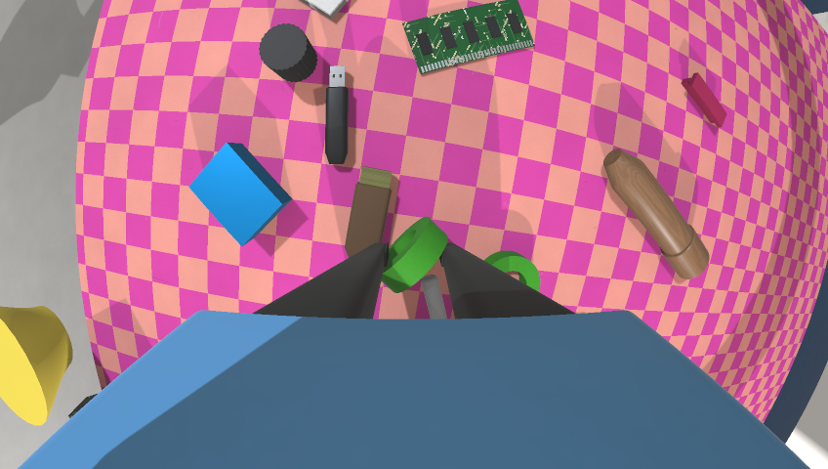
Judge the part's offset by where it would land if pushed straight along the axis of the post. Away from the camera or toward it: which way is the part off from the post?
toward
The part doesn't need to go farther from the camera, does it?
Yes, it does.
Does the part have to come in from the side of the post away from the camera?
No
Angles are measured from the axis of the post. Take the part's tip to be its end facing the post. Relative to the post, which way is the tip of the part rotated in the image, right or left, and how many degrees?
Right, 32 degrees
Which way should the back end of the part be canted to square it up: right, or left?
It should be canted right.
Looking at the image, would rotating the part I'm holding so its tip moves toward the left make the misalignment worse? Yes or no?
No
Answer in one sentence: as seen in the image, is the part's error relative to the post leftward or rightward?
Its error is leftward.
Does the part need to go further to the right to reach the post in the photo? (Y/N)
Y
